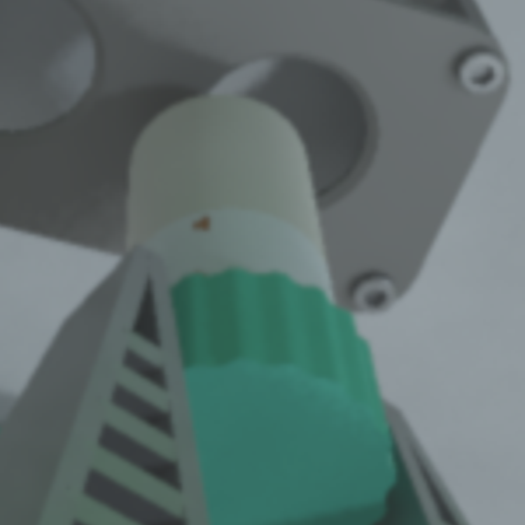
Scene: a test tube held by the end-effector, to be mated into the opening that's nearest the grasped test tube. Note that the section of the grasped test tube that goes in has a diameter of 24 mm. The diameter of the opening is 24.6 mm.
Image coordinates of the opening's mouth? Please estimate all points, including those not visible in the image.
[281, 138]
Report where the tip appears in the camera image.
[218, 167]
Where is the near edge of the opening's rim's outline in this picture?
[273, 62]
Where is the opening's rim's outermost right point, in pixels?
[368, 128]
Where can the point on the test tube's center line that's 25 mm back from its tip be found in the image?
[226, 288]
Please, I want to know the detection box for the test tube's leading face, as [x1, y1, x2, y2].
[139, 98, 297, 232]
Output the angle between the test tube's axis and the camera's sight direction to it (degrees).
34
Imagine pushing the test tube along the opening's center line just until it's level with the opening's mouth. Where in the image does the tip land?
[216, 142]
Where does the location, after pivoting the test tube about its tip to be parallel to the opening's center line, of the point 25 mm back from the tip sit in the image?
[226, 288]
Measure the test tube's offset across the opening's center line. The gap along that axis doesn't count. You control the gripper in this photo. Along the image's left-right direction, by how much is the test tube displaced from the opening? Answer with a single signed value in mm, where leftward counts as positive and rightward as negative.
+9.1 mm
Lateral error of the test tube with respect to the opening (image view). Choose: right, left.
Left
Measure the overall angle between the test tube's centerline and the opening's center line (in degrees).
0
